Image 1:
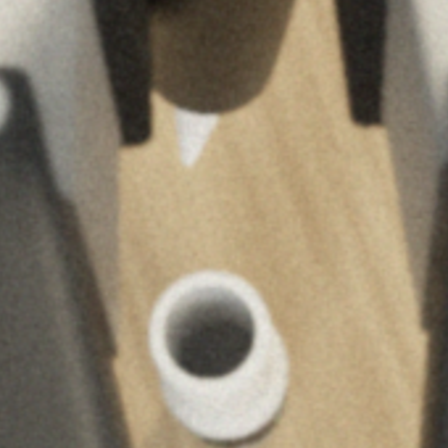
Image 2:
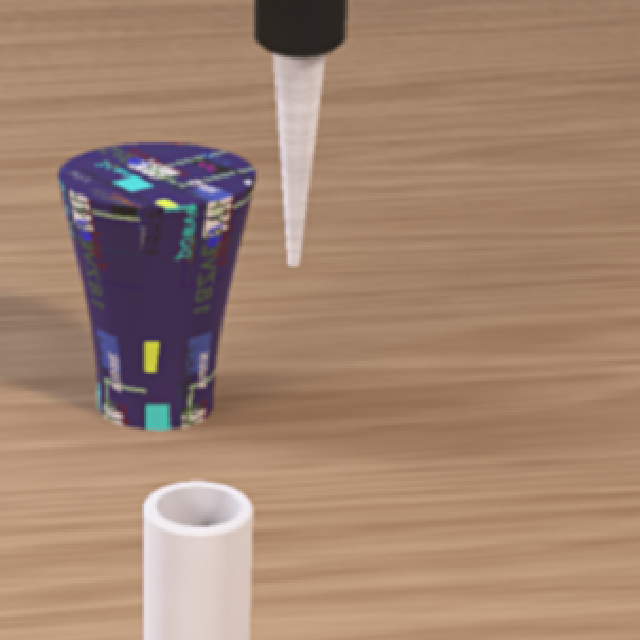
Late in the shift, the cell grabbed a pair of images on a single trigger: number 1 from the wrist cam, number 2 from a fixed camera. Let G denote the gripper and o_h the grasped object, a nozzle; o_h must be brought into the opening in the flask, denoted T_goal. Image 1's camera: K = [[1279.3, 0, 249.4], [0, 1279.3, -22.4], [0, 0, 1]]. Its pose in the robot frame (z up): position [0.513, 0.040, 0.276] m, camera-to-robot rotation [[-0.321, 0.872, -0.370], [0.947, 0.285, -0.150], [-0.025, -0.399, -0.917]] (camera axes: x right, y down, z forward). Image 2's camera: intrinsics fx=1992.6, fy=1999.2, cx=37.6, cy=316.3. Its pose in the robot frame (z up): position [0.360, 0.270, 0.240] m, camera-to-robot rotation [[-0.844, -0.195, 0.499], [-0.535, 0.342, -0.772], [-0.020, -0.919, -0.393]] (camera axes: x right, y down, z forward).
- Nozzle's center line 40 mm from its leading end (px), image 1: [210, 33]
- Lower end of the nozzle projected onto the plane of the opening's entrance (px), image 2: [285, 513]
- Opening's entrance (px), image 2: [198, 506]
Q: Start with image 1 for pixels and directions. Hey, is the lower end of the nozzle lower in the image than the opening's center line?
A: No
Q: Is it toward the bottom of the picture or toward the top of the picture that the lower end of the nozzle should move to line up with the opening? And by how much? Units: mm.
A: Down, 13.9 mm
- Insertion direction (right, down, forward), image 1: [0.03, 0.40, 0.92]
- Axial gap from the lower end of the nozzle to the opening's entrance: 42.3 mm
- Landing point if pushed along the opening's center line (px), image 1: [208, 235]
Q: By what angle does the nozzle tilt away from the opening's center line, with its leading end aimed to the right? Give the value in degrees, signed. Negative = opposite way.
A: -7
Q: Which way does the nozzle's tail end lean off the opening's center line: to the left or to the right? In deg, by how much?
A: Right, 7°
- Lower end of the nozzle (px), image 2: [293, 263]
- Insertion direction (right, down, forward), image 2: [0.02, 0.92, 0.39]
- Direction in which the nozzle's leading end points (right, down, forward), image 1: [-0.09, 0.41, 0.91]
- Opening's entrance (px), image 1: [209, 331]
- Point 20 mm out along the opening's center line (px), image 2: [199, 392]
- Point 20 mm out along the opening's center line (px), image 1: [201, 309]
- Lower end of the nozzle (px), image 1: [188, 158]
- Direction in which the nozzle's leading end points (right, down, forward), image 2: [0.04, 0.87, 0.50]
